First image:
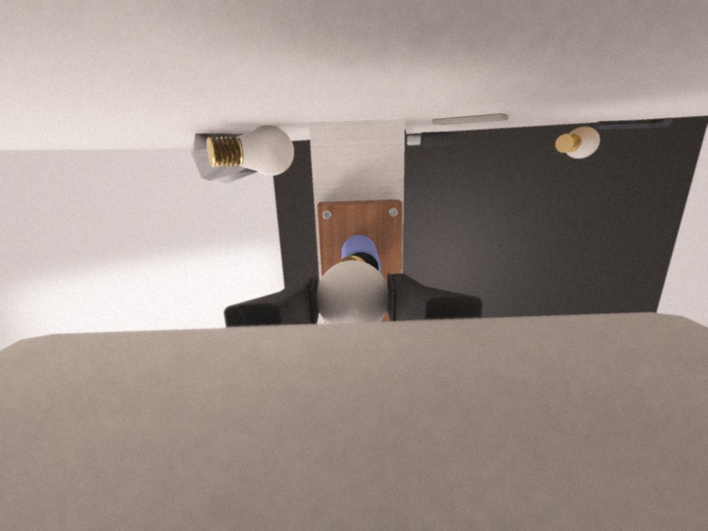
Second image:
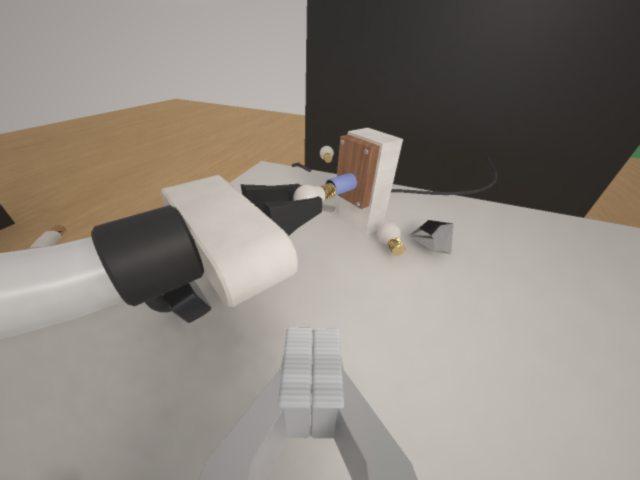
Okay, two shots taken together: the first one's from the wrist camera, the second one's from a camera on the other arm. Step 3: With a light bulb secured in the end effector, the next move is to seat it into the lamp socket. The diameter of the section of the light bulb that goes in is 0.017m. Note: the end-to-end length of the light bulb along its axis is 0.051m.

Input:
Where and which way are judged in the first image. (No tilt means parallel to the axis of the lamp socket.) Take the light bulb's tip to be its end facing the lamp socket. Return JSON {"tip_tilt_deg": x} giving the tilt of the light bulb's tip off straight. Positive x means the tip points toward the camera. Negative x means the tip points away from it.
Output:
{"tip_tilt_deg": -2}
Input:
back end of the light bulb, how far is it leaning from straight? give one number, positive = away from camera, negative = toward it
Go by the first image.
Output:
-2°
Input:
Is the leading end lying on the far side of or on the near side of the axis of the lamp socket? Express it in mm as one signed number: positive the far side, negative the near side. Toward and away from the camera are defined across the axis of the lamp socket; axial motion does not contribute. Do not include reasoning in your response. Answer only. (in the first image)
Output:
-0.4
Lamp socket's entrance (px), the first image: x=361, y=269
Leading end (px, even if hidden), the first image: x=351, y=270
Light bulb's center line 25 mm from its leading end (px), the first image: x=352, y=287
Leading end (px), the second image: x=331, y=189
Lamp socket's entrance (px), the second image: x=330, y=187
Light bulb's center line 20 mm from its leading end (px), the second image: x=318, y=194
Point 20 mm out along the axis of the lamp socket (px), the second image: x=317, y=192
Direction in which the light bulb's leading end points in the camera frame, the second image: [0.78, -0.37, 0.51]
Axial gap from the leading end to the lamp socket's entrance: 2.5 mm
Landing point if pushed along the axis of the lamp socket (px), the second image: x=333, y=189
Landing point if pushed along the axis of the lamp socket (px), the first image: x=351, y=269
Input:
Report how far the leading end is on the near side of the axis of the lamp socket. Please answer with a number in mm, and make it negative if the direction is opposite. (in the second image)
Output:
3.9
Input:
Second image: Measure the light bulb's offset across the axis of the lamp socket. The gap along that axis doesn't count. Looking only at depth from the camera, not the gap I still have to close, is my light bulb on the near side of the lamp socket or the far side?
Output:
It's on the near side.
